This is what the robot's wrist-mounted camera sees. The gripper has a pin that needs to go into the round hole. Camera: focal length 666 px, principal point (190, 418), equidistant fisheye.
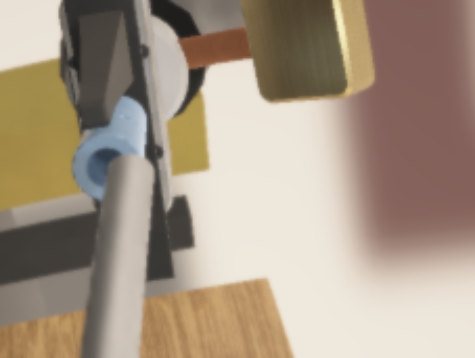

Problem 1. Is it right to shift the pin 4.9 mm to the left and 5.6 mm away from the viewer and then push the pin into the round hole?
Not yet. Tilt the pin's back end 23° toward the viewer, pivoting on its leading end. Then make that move, and slide it straight in.
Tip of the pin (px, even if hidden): (130, 170)
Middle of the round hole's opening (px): (107, 168)
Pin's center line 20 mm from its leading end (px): (121, 243)
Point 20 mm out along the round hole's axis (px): (99, 196)
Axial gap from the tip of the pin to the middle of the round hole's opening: 17.0 mm
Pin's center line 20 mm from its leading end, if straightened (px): (126, 203)
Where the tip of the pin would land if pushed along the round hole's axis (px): (133, 148)
